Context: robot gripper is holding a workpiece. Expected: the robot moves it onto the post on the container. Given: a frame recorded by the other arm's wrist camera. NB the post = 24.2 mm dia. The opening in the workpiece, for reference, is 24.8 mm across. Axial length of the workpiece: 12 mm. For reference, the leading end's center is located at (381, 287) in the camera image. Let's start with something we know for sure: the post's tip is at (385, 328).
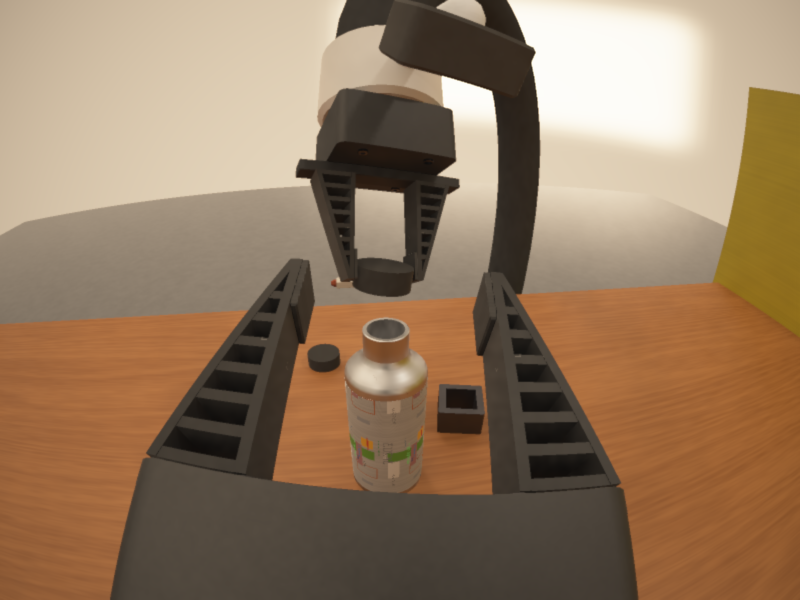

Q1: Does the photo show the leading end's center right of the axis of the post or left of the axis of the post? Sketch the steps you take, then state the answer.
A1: Leading end at (381, 287), post at (385, 328)
Gap along the axis ≈ 19.7 mm
Pushed straight on, it lands at (381, 321)
Its miss has a component of 4.1 px left
Scale that way ≈ 1.93 px/mm
Offset = 4.1 / 1.93 = 2.1 mm
=> Left
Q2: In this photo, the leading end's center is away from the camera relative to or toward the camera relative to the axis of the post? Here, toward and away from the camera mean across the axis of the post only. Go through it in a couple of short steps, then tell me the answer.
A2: Leading end at (381, 287), post at (385, 328)
Gap along the axis ≈ 19.7 mm
Pushed straight on, it lands at (381, 321)
Its miss has a component of 7.2 px away from the camera
Scale that way ≈ 0.97 px/mm
Offset = 7.2 / 0.97 = 7.4 mm
=> Away
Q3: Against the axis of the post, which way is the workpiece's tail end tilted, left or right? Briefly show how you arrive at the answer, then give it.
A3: Leading end at (381, 287)
10 mm back along its center line: (383, 268)
If it were straight, that would be at (381, 269)
The difference has a component of 2.6 px right
At about 2.02 px/mm, that's 2.6 / 2.02 = 1.3 mm
Its tail end leans asin(1.3 / 10) = 7° that way, so its leading end points left
=> Right
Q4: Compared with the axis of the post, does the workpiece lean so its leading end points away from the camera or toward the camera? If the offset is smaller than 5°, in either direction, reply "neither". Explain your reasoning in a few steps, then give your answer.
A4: If it were straight, the workpiece would be seen about 65° from end-on
It's seen about 74° from end-on
Its tail end leans 74 - 65 = 9° away from the camera, so its leading end points toward the camera
=> Toward
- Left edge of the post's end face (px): (363, 328)
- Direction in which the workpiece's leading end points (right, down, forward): [-0.14, 0.94, 0.30]
